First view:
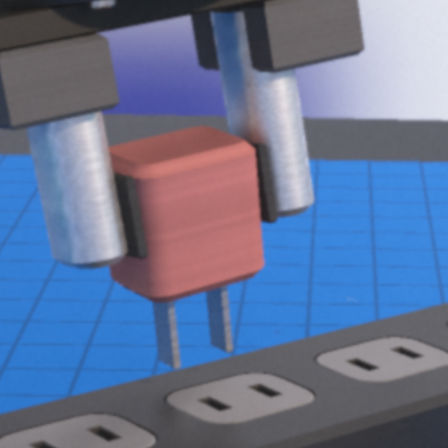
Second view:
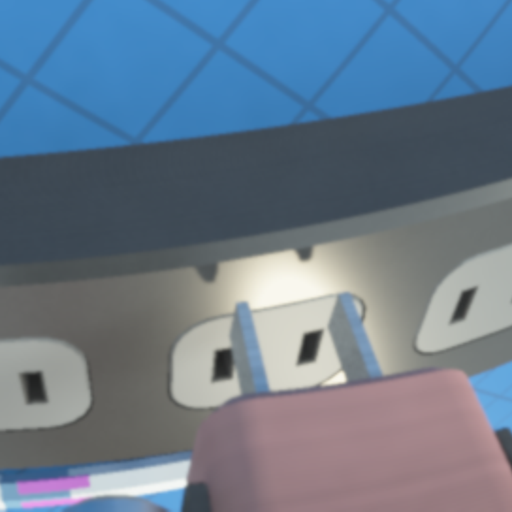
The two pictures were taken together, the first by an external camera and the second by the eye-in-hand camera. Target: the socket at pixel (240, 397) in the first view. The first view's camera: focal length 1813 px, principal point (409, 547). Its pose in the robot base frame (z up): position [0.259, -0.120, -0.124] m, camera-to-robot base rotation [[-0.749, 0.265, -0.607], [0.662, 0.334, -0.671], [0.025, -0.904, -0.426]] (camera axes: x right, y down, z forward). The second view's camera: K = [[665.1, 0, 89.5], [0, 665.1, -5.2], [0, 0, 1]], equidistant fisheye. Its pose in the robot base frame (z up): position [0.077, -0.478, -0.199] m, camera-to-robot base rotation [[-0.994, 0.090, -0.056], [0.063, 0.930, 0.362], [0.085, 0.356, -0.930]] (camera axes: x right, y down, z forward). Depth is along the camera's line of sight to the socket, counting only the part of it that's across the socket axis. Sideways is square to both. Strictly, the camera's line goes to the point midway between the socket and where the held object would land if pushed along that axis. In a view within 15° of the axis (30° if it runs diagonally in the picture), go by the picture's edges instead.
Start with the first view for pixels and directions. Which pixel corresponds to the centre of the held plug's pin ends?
(196, 357)
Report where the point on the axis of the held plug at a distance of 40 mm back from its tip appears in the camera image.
(177, 168)
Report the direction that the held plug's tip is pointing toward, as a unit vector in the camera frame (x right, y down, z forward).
[0.04, 0.88, 0.48]
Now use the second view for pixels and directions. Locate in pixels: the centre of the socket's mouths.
(267, 356)
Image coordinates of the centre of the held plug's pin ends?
(288, 312)
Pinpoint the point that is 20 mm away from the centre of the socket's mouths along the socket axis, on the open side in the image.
(309, 474)
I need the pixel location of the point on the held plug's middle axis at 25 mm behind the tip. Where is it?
(340, 489)
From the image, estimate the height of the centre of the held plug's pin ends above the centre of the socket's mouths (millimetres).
4.5 mm
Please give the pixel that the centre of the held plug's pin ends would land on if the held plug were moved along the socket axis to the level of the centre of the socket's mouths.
(278, 287)
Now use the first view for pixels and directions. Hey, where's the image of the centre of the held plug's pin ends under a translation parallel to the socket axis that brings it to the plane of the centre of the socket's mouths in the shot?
(196, 377)
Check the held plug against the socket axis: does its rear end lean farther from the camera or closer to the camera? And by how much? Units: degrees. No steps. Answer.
Closer, 3 degrees
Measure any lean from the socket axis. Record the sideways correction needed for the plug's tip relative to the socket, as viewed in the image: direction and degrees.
Left, 4°
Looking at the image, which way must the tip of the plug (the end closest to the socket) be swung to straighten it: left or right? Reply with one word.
left
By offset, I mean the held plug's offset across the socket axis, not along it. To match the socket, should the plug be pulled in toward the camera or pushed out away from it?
Pulled in
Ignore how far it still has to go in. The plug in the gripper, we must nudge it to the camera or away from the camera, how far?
To the camera, 11.9 mm.
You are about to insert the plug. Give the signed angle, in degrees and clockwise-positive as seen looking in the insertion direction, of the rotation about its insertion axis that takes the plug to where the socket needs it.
-4°
